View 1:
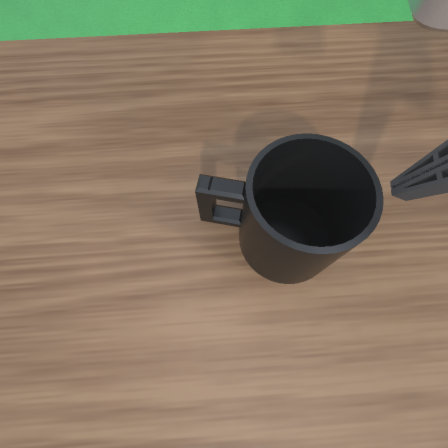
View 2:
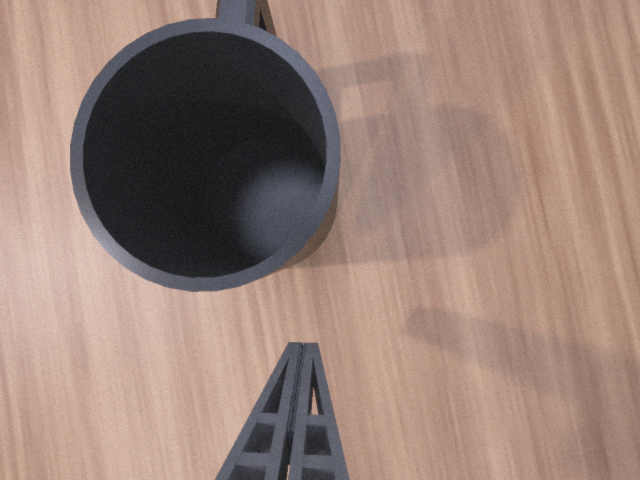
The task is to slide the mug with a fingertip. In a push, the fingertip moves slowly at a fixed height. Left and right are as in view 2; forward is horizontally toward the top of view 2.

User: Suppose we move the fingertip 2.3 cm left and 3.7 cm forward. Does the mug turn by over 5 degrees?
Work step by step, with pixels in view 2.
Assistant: The push goes from (303, 356) to (238, 250).
In view 2, it goes mostly up.
The center of mass is at (251, 172). Projected to the push's height, it's at (242, 163).
The push's line passes left of the center of mass.
Pushing up, left of the center of mass, turns it clockwise.
Answer: Yes.

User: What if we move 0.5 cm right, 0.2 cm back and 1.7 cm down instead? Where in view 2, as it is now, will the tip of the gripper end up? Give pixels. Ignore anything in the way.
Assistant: (320, 345)

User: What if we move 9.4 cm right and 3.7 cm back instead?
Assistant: (589, 476)

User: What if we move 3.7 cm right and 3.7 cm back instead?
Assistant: (413, 469)
